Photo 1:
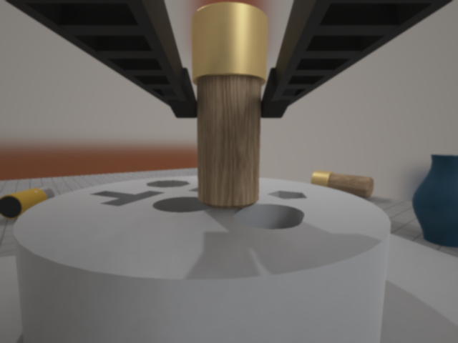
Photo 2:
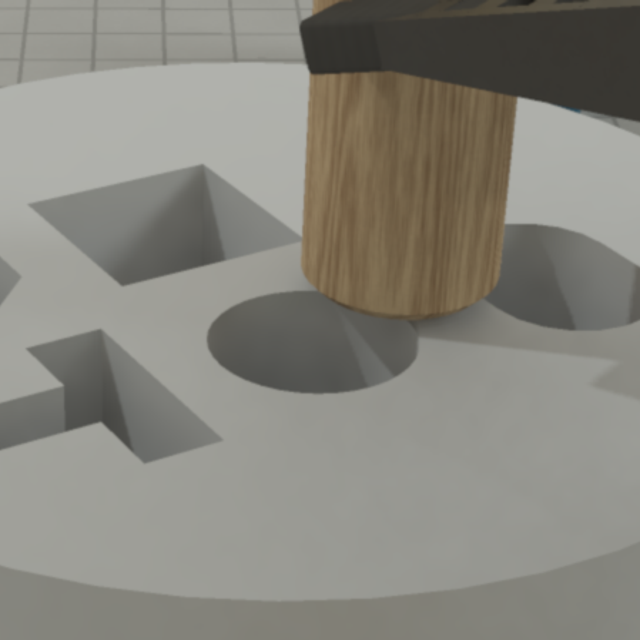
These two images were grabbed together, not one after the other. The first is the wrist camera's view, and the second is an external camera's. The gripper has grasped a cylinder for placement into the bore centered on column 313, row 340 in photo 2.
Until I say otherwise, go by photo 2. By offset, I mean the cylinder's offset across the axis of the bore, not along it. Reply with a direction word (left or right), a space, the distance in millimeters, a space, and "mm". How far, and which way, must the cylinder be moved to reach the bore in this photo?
left 12.7 mm
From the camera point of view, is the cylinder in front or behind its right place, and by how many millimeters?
Behind, 18.6 mm
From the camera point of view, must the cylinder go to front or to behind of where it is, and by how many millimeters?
To front, 18.6 mm
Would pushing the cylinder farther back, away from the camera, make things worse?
Yes
